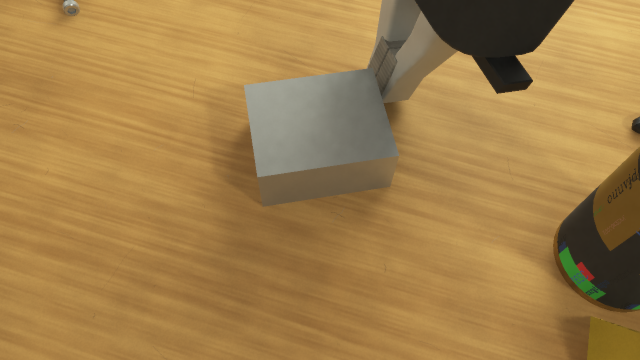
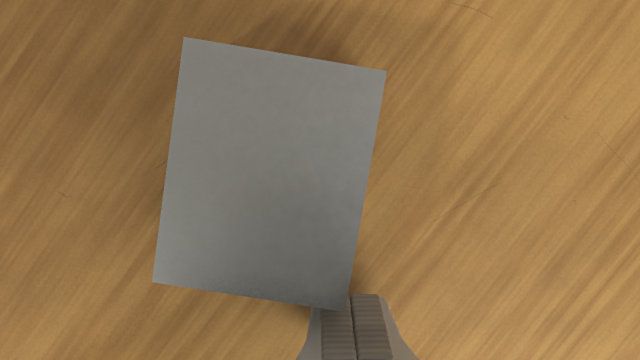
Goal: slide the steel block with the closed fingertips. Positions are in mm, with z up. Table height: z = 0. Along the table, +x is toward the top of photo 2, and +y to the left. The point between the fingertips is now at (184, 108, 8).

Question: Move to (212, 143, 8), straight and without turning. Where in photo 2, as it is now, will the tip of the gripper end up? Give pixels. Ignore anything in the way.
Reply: (240, 239)

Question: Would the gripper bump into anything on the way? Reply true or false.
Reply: true

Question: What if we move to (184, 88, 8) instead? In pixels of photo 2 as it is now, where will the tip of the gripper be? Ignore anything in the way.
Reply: (411, 321)

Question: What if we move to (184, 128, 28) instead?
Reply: (283, 350)
